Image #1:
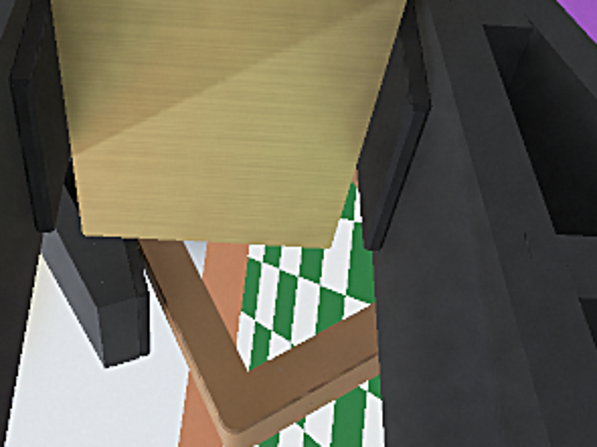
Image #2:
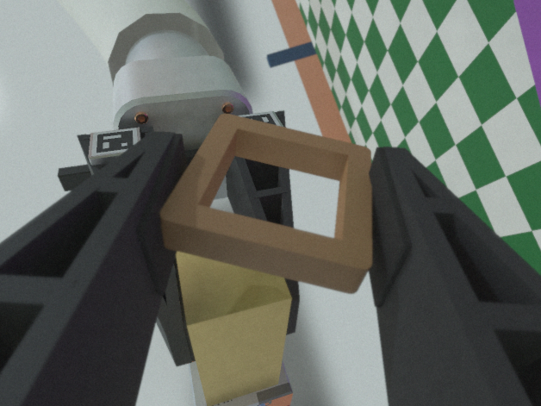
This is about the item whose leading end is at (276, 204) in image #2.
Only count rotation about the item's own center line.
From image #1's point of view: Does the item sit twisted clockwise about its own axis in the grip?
no
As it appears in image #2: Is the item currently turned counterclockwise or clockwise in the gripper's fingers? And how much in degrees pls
clockwise, 9°
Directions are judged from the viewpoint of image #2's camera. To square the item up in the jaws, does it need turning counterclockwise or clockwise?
counterclockwise
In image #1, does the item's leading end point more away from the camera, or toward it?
toward
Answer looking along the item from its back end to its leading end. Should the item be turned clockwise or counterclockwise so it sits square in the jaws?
counterclockwise
